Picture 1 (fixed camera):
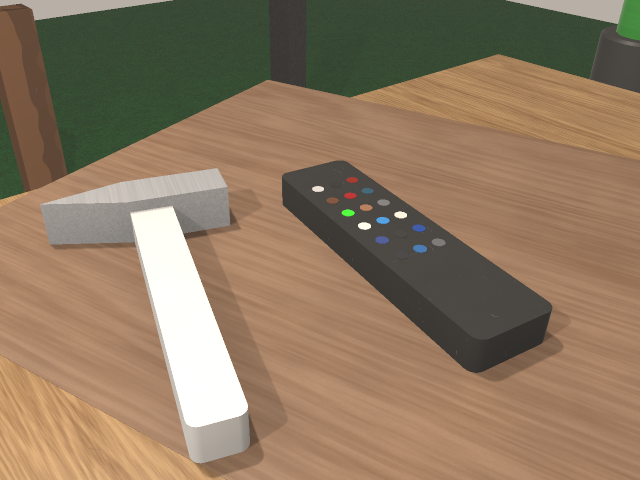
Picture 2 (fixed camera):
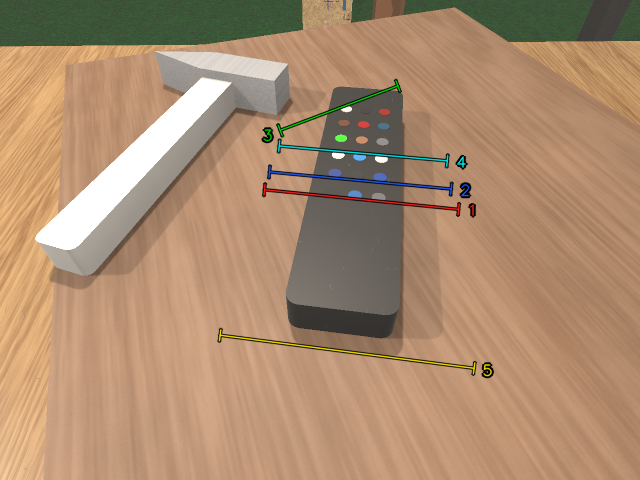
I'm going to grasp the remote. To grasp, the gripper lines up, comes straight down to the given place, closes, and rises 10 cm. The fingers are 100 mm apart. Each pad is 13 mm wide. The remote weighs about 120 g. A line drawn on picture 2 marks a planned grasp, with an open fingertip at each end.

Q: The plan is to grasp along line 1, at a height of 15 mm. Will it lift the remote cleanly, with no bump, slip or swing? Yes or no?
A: Yes
